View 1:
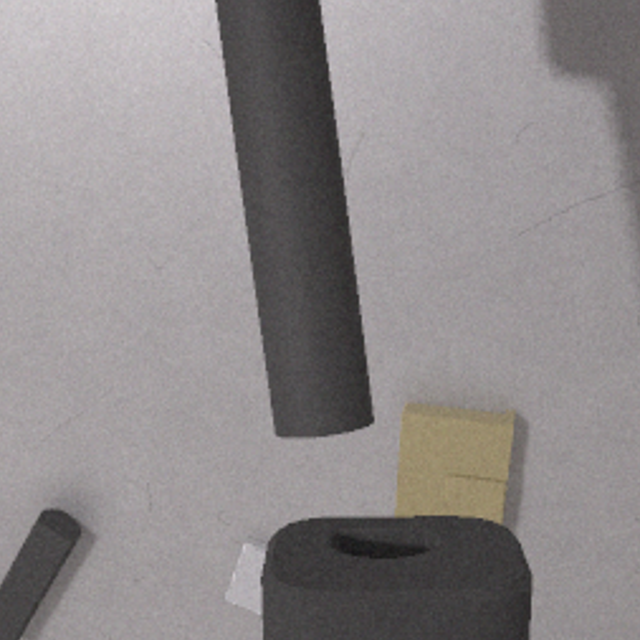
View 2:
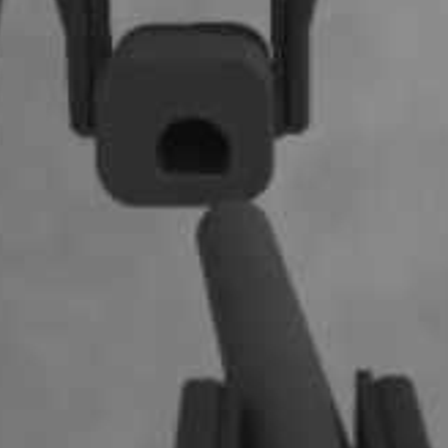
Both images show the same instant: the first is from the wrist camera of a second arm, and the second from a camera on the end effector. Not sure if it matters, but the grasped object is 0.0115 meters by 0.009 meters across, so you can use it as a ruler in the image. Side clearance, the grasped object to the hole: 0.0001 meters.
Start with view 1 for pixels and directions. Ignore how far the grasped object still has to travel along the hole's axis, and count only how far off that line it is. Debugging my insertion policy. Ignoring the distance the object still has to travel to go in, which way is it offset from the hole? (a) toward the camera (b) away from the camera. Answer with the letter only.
b

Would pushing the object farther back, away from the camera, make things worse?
Yes

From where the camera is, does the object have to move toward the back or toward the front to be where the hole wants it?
front

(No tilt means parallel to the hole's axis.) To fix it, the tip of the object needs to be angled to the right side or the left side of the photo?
It needs to be angled to the left side.

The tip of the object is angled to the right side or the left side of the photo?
It is angled to the right side.

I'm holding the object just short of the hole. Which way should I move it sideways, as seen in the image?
Right.

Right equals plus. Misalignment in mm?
-6.4 mm

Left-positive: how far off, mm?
6.4 mm

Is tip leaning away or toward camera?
toward
